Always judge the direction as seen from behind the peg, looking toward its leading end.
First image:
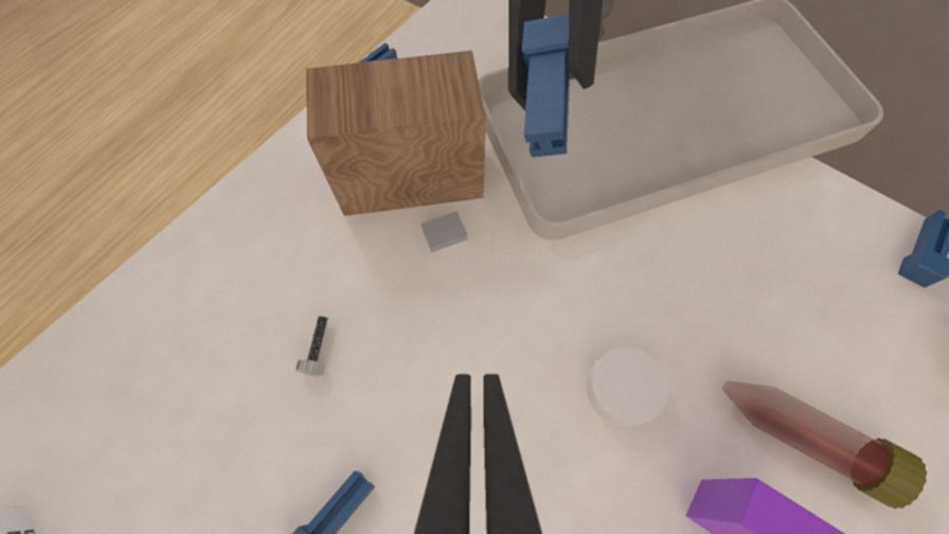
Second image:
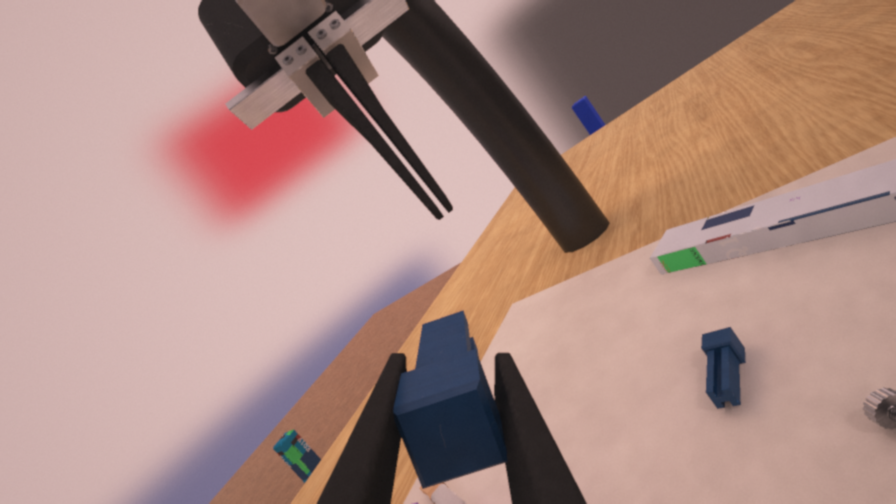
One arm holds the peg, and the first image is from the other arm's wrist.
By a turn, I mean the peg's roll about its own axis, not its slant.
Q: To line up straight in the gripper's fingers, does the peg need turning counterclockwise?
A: no
